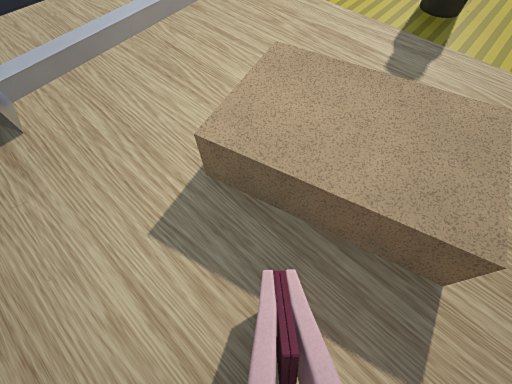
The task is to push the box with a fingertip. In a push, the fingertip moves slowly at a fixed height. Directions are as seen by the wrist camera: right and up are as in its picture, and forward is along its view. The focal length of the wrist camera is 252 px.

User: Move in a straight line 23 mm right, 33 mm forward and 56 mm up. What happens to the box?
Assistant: It slides, and turns clockwise by about 10° (seen from above).
